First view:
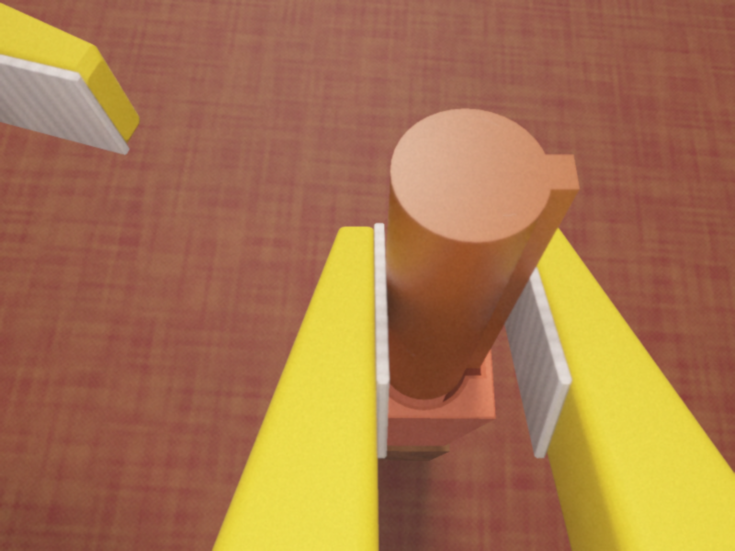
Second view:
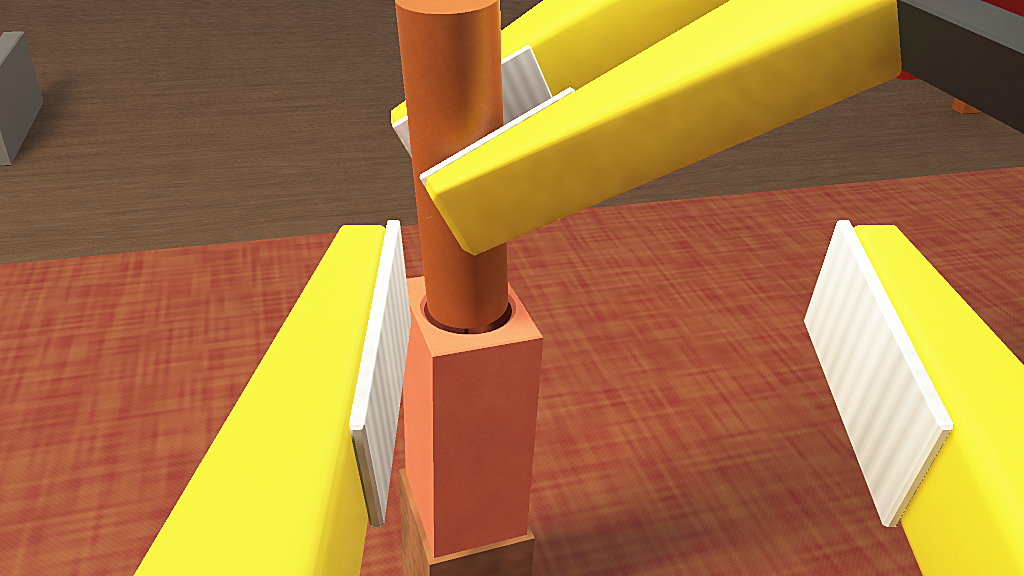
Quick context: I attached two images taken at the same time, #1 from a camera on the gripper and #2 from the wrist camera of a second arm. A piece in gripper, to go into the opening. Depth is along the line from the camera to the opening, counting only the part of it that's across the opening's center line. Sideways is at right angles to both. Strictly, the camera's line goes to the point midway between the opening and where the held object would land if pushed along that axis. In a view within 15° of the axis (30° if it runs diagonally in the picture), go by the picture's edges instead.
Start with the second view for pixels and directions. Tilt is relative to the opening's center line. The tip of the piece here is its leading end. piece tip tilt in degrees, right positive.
3.9

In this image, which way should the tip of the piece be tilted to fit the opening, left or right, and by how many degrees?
Left, 3.9 degrees

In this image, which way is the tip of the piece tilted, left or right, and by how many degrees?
Right, 3.9 degrees

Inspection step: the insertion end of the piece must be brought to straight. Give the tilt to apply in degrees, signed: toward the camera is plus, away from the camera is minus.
4.4°
